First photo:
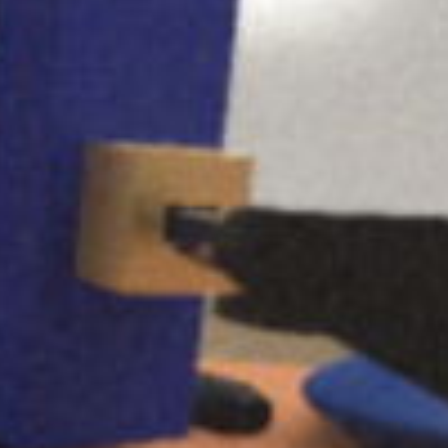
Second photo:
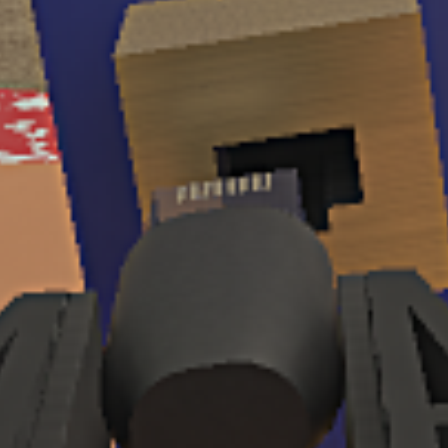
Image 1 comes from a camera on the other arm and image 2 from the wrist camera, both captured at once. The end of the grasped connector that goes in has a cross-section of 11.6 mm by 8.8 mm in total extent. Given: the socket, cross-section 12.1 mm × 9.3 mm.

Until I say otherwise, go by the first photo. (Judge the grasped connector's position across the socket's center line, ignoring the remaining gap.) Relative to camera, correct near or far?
Far
